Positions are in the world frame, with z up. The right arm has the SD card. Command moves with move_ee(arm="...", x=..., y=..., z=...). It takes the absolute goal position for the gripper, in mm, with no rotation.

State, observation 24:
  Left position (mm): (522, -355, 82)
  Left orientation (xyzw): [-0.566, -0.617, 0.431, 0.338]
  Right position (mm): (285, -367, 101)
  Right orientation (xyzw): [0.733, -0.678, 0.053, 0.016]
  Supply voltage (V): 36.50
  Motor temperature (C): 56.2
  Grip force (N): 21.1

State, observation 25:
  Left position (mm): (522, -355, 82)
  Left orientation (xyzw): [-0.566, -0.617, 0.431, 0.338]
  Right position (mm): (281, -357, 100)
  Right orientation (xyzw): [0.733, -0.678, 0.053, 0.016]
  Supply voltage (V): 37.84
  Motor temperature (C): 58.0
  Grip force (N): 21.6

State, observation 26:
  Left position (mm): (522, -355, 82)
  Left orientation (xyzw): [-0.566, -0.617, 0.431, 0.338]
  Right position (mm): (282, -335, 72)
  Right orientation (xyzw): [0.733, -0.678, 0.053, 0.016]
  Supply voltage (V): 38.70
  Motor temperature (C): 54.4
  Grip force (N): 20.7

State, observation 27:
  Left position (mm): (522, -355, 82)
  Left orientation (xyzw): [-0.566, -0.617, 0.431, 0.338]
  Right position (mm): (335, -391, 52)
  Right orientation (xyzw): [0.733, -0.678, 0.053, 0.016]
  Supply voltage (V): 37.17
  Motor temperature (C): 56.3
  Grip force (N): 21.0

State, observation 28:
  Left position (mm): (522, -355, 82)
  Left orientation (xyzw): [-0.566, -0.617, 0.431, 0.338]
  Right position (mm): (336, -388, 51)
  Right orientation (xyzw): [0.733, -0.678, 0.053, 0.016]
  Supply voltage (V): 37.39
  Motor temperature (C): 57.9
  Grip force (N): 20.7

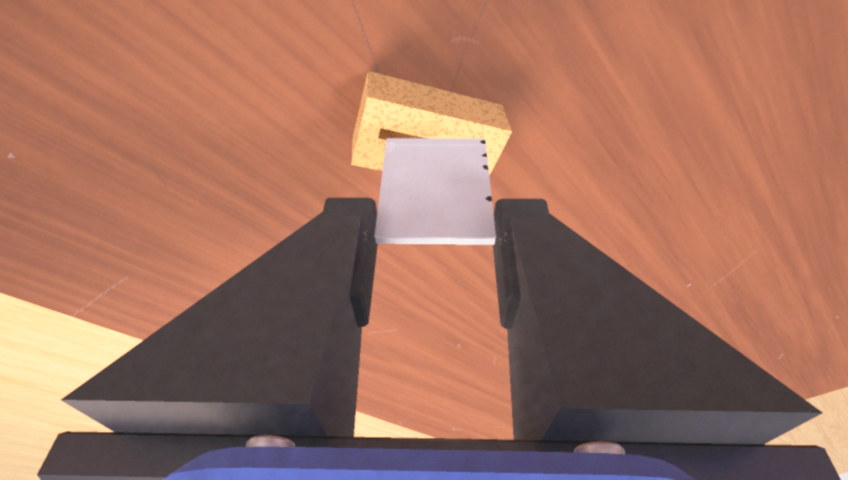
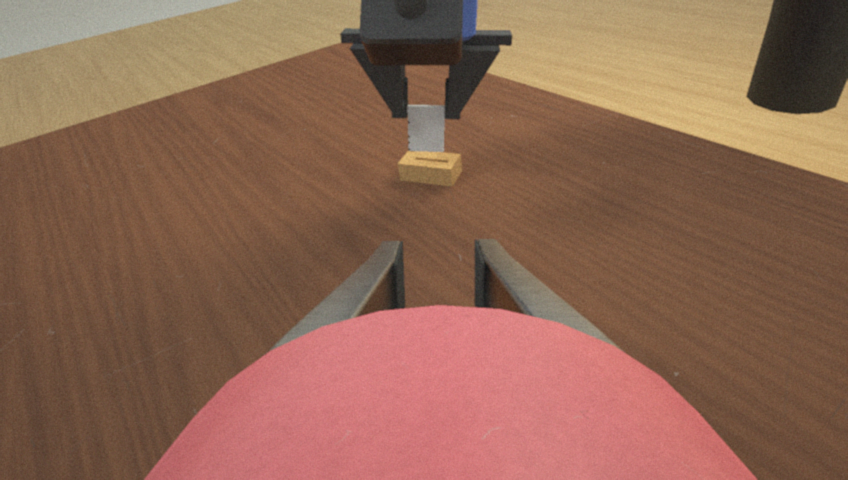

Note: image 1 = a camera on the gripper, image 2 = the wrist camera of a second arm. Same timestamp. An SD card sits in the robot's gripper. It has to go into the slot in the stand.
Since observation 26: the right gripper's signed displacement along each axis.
(54, -53, -21)
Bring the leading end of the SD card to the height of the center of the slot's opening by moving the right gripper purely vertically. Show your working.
Now at (336, -388, 51)
Move by (0, 0, -12)
x: 336 + 0 = 336
y: -388 + 0 = -388
z: 51 - 12 = 39
Answer: move_ee(arm="right", x=336, y=-388, z=39)
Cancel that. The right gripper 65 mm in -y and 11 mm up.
move_ee(arm="right", x=336, y=-453, z=62)
